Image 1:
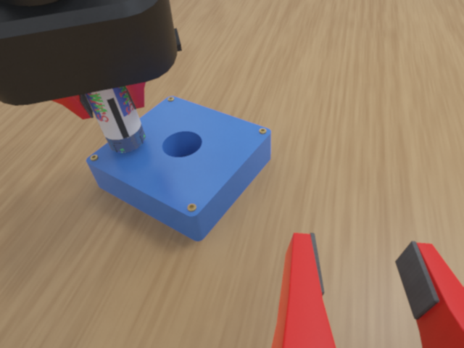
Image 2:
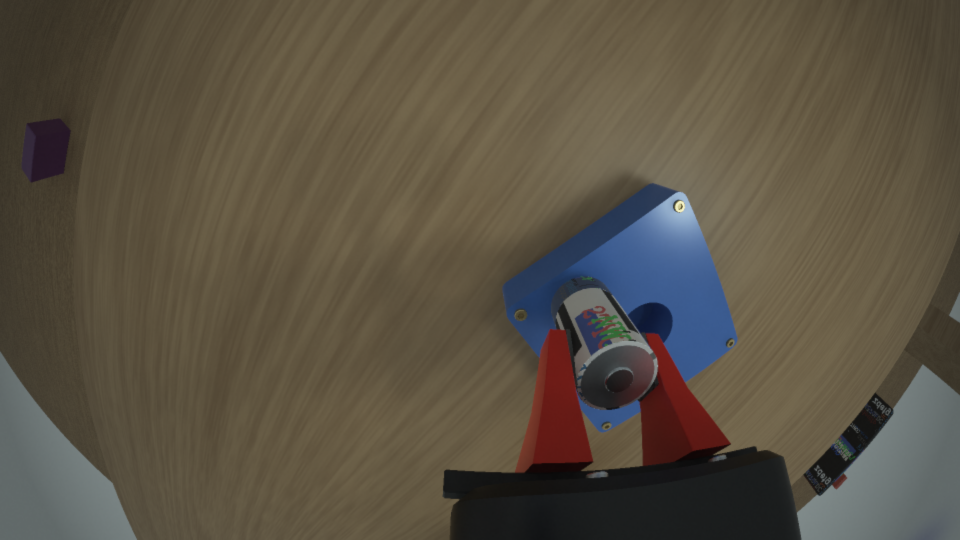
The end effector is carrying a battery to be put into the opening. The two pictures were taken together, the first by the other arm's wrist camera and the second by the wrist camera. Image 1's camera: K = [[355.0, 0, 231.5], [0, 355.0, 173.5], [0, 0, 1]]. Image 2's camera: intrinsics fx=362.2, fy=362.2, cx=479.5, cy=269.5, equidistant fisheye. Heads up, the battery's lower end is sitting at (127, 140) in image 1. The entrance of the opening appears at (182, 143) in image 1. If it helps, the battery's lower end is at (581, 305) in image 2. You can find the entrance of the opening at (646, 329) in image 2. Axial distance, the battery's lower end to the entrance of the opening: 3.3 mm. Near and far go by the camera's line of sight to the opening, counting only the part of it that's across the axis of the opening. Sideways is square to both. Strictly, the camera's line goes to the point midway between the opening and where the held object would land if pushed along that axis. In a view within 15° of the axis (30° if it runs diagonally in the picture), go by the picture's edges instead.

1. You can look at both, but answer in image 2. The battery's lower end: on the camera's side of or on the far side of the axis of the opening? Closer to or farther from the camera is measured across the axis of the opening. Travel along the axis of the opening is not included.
camera's side
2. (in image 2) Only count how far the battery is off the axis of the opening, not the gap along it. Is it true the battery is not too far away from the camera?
Yes
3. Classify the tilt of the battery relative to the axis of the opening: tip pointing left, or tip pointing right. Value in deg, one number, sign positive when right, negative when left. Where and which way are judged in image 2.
+1
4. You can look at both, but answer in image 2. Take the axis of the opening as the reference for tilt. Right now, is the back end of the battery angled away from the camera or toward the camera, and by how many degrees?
Toward the camera, 2 degrees
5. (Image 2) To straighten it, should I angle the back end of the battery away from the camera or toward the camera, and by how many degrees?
Away from the camera, 2 degrees
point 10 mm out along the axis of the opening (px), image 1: (179, 132)
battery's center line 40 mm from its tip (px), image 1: (107, 92)
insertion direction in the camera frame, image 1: [0.08, 0.70, 0.71]
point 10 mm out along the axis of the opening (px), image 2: (655, 341)
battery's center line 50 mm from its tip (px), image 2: (618, 378)
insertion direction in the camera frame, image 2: [-0.02, -0.36, 0.93]
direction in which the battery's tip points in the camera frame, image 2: [0.02, -0.35, 0.94]
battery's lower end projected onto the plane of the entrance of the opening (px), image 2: (579, 301)
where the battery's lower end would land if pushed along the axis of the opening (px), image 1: (129, 144)
